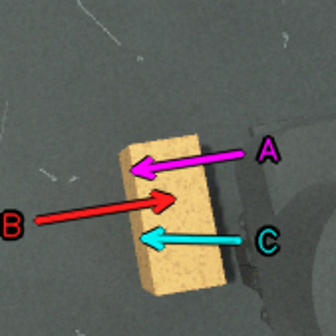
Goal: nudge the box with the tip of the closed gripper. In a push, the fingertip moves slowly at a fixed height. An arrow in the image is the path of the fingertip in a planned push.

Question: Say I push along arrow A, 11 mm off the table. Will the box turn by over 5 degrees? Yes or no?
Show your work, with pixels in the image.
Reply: The push goes from [240, 153] to [135, 170].
In the image, it goes mostly left.
The center of mass is at [168, 214].
The push's line passes above the center of mass.
Pushing left, above the center of mass, turns it counterclockwise.
Answer: Yes
